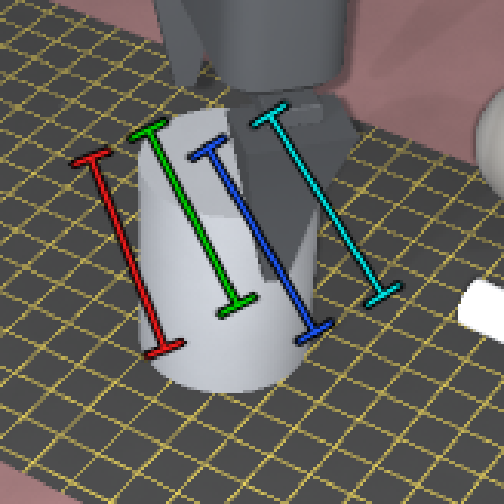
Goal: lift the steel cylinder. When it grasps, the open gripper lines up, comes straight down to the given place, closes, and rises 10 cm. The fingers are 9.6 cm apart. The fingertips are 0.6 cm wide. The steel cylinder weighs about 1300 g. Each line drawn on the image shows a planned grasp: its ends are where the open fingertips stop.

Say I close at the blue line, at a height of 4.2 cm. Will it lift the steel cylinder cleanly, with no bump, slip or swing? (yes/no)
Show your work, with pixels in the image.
Open fingertips: (208, 147) and (315, 331)
Way in: clear.
The fingers overlap it by 2.9 cm from their tips.
Width at the pads: 5.5 cm
Once gripped, the pads press on it head-on.
Weight: about 1300 g
Center of mass: (227, 251), 0.9 cm horizontally from the middle of where it's gripped
The pads can hold that.
Answer: yes
